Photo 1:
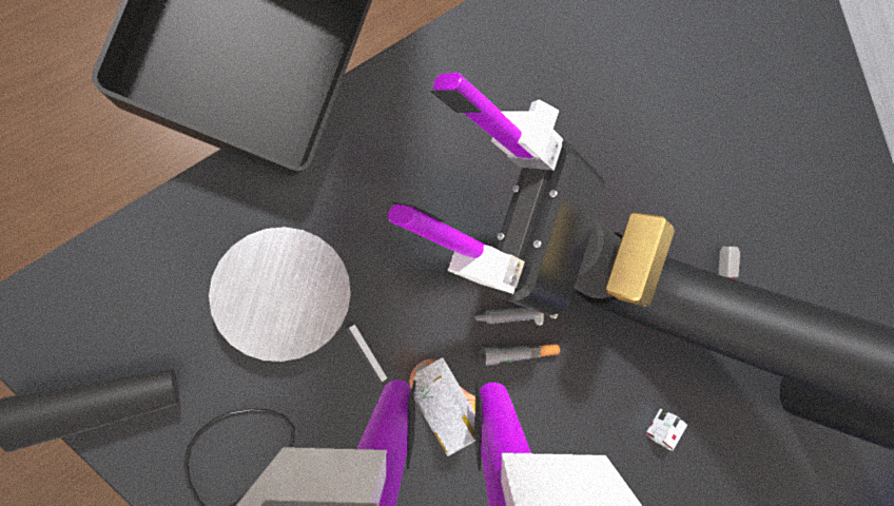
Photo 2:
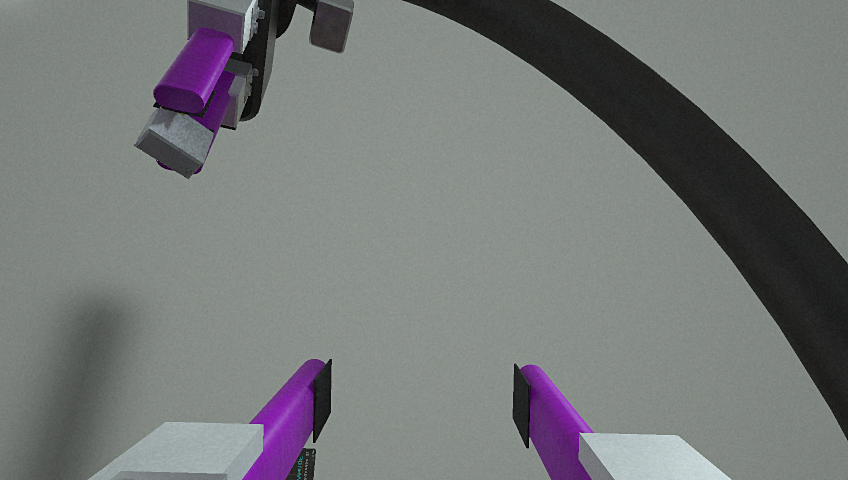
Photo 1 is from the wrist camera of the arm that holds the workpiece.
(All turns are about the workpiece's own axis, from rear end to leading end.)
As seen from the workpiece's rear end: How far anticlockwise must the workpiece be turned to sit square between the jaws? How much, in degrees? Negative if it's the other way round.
-31
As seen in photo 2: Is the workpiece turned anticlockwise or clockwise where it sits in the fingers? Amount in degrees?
Clockwise, 31°
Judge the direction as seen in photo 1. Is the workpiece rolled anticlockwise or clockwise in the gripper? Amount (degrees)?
Anticlockwise, 31°
